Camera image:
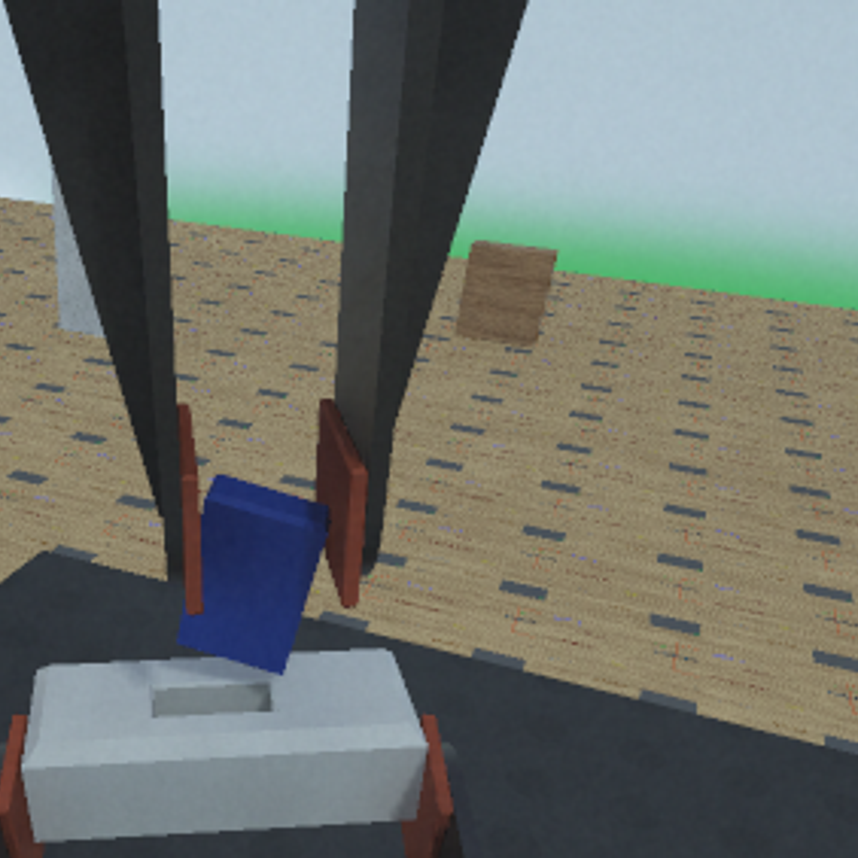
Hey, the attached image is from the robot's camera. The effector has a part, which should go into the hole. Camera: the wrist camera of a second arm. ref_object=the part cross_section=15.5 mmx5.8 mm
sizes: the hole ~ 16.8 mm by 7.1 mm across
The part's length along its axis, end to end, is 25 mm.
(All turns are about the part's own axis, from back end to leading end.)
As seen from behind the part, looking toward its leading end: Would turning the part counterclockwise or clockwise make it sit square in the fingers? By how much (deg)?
counterclockwise, 18°
